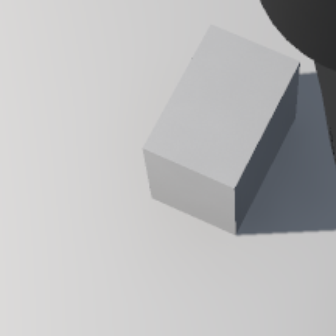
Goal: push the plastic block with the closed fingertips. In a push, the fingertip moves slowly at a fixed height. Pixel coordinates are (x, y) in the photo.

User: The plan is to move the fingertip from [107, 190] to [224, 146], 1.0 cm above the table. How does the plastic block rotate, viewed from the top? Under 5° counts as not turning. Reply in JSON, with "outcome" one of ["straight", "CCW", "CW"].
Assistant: {"outcome": "CCW"}
